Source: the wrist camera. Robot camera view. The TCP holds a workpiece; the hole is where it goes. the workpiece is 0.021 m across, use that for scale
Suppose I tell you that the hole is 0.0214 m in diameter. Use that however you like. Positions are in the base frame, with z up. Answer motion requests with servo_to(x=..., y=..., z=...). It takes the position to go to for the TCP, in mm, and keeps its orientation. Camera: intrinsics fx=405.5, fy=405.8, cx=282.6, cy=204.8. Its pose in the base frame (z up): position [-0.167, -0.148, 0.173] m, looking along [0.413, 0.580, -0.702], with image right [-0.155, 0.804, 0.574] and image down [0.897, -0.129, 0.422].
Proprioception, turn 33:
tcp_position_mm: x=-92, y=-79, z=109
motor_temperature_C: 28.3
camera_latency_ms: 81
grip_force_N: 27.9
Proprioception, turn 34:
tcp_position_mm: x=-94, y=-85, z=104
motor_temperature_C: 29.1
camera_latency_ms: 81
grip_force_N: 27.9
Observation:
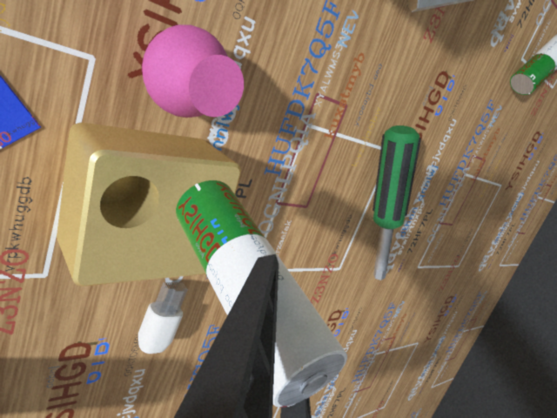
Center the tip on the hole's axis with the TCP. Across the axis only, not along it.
servo_to(x=-86, y=-103, z=104)
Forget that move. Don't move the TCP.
servo_to(x=-94, y=-85, z=104)
